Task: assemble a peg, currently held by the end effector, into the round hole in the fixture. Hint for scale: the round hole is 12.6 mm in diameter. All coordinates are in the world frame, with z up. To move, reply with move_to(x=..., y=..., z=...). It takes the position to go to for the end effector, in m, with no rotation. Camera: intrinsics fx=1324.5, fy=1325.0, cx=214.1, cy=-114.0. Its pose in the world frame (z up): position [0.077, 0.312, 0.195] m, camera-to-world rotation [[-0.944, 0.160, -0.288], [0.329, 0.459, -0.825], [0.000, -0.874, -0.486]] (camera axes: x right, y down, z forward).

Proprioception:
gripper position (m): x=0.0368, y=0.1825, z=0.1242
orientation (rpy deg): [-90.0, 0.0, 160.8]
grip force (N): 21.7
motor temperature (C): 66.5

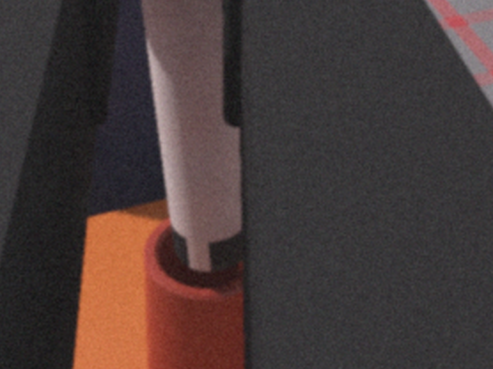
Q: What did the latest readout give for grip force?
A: 21.7 N
